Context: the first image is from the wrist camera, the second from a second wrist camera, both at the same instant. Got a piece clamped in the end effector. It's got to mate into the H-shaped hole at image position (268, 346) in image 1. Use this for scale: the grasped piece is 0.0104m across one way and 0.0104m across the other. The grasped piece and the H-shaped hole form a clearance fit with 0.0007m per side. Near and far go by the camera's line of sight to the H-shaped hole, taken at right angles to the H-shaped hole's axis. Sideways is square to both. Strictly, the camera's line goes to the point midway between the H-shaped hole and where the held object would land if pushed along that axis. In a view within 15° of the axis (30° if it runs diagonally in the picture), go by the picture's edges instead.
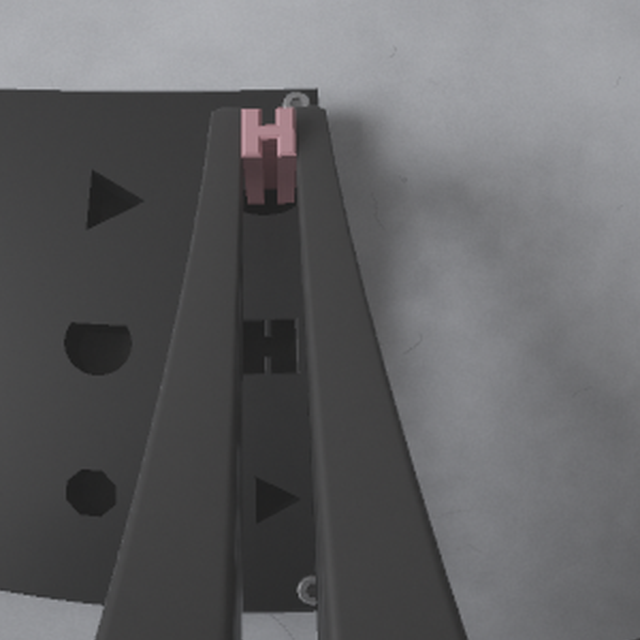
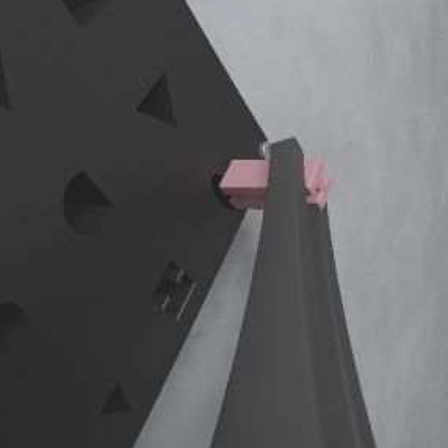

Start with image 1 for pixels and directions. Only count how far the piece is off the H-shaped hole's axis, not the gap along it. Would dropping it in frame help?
Yes
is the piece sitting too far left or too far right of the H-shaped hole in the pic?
too far right
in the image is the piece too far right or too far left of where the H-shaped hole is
too far right
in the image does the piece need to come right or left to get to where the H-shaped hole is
left
